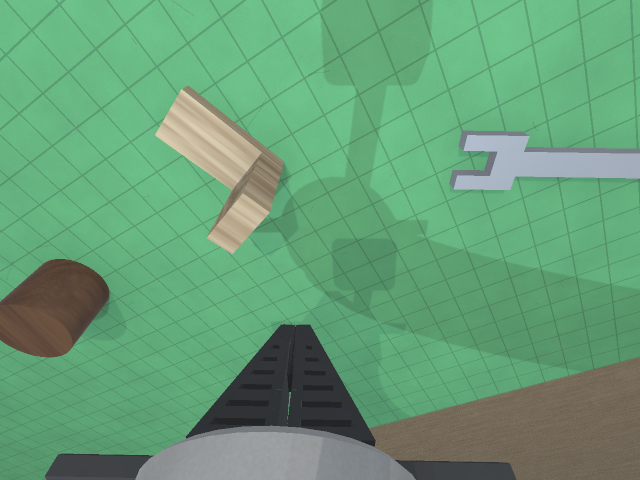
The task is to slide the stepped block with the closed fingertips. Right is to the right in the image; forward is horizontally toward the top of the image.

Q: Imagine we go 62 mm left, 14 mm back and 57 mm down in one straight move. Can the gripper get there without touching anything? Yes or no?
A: Yes
